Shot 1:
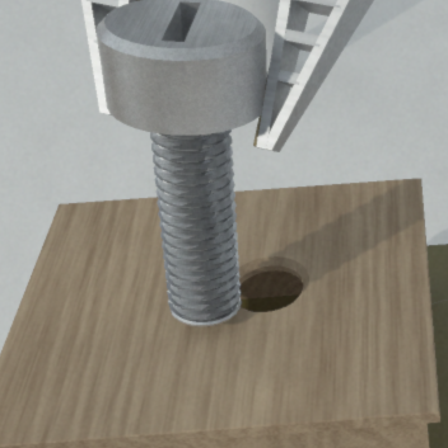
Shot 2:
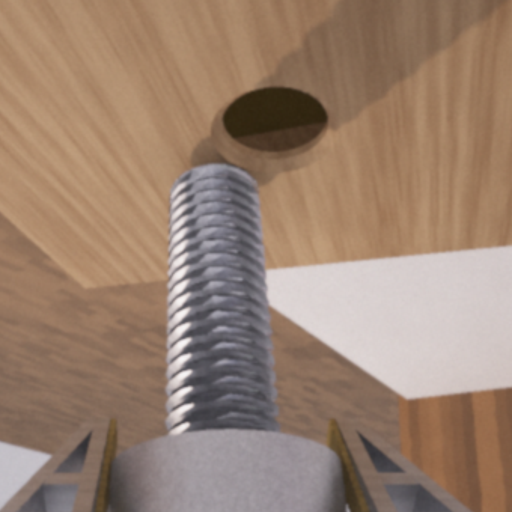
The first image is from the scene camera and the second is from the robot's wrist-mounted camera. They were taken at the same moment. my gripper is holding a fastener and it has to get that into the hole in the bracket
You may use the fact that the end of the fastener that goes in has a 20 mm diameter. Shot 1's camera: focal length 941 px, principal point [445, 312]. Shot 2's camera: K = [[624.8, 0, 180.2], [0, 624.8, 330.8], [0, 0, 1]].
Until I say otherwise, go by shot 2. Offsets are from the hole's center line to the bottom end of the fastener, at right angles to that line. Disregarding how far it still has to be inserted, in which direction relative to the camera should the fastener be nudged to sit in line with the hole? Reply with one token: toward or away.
toward
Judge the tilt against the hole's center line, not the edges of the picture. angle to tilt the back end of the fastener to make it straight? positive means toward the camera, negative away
-9°
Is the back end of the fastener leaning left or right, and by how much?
Right, 5°
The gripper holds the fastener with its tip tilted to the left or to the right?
The tip is tilted to the left.
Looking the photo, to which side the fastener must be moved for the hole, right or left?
Right
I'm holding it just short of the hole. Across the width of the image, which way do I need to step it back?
To the right.
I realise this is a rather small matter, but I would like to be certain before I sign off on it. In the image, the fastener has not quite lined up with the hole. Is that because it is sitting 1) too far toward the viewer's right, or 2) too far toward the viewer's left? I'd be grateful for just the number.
2
